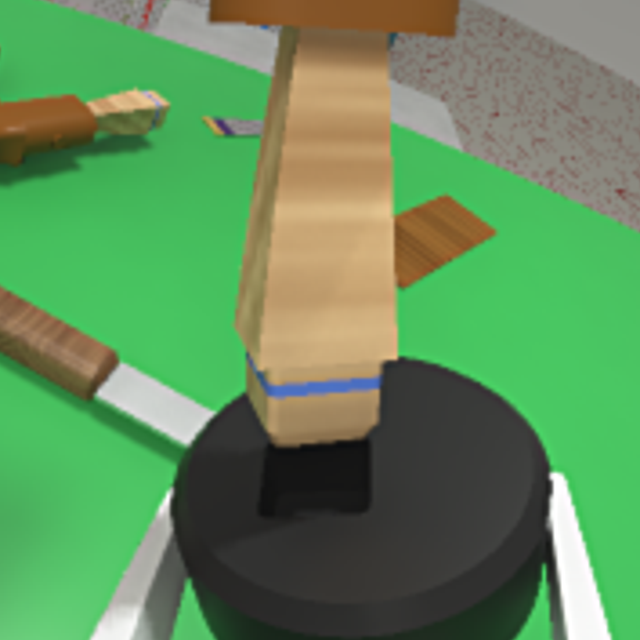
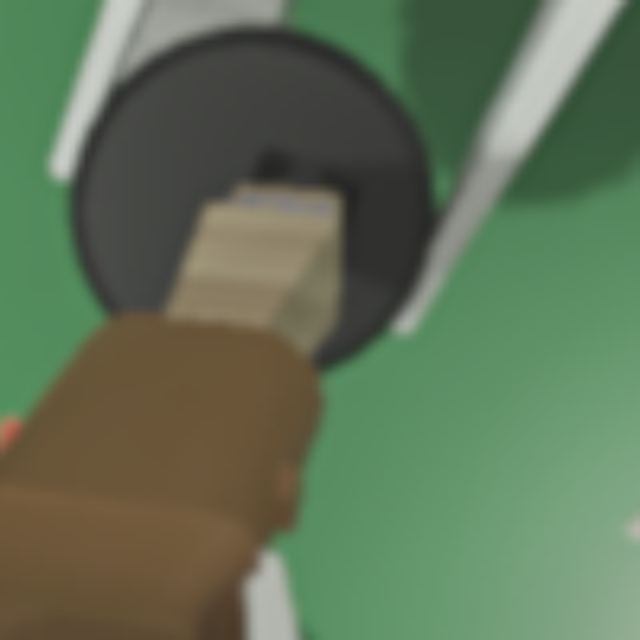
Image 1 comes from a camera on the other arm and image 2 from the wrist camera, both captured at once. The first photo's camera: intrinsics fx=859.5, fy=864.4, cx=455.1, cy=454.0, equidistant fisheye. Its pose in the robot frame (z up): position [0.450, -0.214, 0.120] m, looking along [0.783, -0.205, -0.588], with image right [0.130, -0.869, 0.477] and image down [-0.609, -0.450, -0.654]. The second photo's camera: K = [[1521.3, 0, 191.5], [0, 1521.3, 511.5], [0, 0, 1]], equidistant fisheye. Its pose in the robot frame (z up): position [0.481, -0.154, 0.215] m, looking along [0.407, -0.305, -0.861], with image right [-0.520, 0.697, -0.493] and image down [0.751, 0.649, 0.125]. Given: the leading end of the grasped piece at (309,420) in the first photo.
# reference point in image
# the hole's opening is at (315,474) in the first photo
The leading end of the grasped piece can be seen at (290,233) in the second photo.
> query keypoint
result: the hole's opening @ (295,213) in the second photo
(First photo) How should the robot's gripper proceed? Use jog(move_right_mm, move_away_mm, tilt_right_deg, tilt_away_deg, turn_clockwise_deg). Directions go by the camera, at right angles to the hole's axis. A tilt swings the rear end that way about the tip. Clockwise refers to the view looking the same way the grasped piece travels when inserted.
jog(-0.2, -1.4, -9, -14, 19)

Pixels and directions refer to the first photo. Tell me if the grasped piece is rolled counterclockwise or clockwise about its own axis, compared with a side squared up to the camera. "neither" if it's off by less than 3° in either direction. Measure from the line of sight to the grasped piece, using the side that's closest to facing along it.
counterclockwise
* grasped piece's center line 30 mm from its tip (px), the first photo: (325,130)
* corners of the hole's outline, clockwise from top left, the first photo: (266,439), (369,435), (369,512), (257,516)
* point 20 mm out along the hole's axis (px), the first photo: (294,322)
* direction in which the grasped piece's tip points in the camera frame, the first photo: [-0.11, 0.88, 0.47]
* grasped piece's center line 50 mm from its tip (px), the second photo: (165,447)
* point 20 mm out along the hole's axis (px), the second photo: (295,241)
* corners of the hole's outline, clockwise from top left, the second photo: (265,147), (361,184), (324,278), (228,242)
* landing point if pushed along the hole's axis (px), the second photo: (290,225)
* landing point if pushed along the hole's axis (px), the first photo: (315,464)

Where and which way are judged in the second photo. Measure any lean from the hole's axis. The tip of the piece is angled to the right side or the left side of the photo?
It is angled to the right side.

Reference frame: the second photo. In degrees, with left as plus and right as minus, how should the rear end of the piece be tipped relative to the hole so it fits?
-12°
